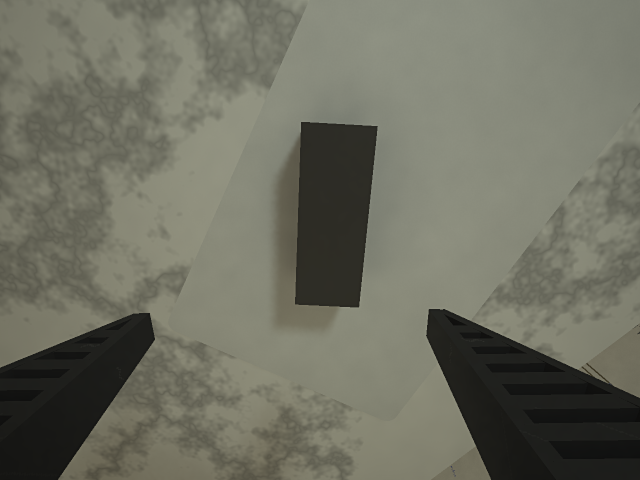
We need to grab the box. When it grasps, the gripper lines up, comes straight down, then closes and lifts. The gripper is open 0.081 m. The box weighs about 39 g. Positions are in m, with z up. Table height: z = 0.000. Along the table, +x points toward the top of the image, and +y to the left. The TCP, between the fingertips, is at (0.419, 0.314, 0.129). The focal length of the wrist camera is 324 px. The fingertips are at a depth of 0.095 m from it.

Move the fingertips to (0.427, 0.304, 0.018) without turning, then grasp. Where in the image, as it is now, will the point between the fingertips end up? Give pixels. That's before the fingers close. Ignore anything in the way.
(321, 213)

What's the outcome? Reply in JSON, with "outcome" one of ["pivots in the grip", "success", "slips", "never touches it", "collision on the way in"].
{"outcome": "success"}
